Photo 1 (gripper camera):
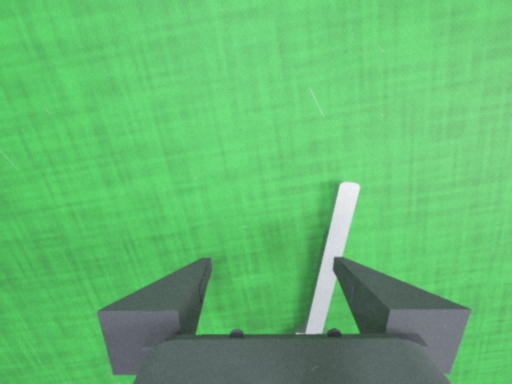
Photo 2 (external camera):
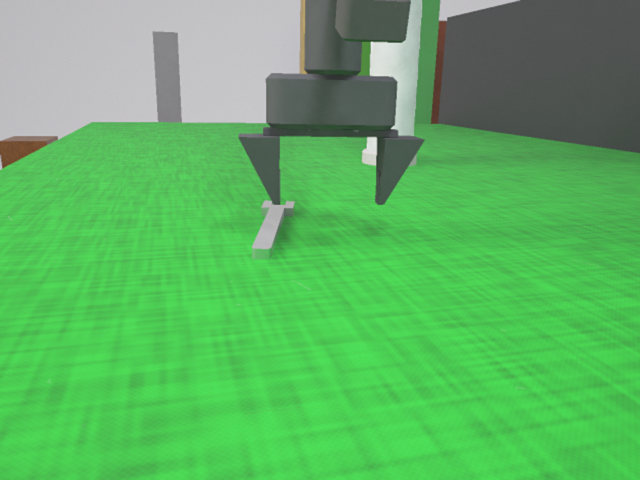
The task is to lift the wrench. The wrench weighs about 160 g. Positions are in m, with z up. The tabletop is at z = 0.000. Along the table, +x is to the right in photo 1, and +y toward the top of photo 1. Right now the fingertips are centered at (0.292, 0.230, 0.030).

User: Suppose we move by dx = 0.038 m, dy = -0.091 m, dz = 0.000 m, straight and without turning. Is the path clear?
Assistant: Yes
